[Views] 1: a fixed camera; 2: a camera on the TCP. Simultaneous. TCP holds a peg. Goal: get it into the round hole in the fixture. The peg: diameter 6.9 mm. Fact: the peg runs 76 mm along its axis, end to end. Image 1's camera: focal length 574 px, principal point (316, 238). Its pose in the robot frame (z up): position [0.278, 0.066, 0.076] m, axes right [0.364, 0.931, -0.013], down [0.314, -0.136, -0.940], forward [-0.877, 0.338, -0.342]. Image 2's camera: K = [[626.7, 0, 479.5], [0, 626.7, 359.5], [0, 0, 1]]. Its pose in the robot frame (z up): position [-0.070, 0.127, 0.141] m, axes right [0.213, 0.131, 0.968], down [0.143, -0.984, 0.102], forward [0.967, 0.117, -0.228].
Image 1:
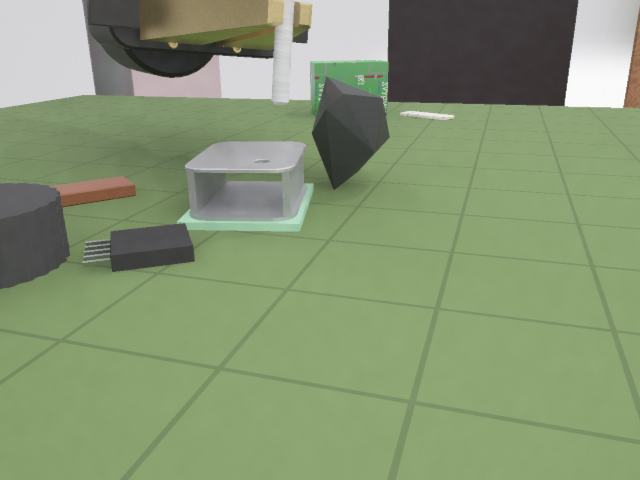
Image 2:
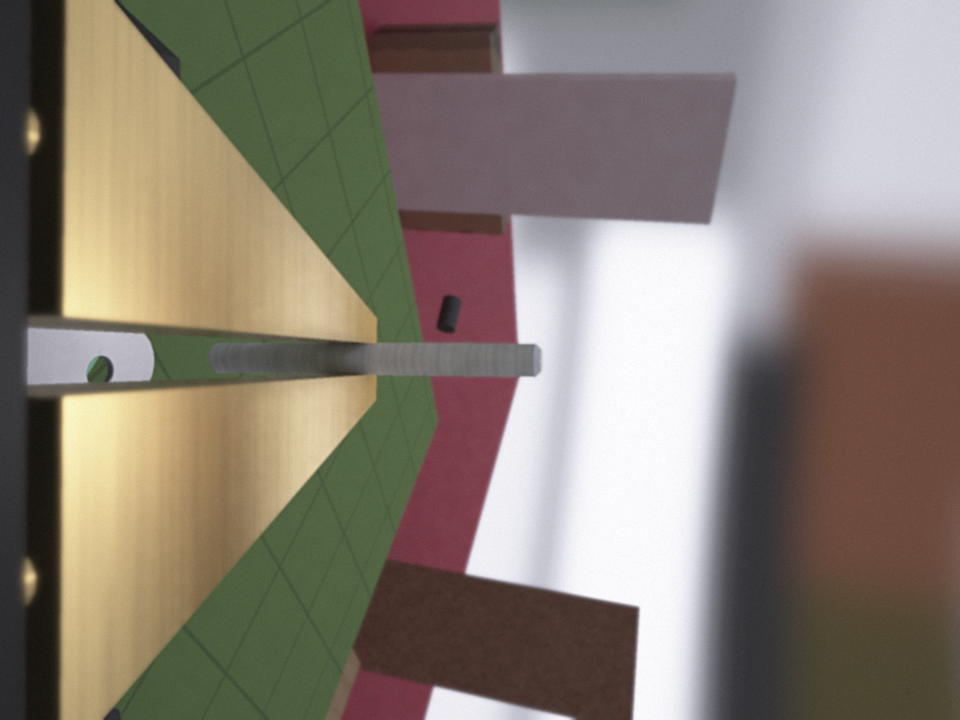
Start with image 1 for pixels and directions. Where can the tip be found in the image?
(280, 104)
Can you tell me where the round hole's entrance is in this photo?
(261, 161)
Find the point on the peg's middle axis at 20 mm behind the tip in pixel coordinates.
(282, 51)
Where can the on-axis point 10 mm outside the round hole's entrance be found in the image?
(260, 137)
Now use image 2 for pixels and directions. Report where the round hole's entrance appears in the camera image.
(100, 372)
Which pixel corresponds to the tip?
(214, 357)
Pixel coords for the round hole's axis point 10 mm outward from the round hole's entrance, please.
(137, 376)
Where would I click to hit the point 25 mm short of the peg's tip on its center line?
(313, 358)
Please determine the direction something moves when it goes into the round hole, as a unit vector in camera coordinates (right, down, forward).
[-0.97, -0.10, 0.23]
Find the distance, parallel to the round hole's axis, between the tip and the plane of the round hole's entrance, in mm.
24 mm
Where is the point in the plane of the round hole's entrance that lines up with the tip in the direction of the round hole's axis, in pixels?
(128, 347)
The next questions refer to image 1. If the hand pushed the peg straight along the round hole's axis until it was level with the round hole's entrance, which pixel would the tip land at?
(282, 162)
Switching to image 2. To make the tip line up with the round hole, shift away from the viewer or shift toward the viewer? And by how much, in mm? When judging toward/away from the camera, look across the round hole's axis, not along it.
toward, 7 mm
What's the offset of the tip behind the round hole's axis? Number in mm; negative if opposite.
7
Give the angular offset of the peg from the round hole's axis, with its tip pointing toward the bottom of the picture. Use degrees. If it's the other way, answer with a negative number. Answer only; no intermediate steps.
5.4
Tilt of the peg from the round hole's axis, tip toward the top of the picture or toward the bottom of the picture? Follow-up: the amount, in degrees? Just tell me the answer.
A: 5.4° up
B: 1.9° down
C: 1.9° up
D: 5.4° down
D
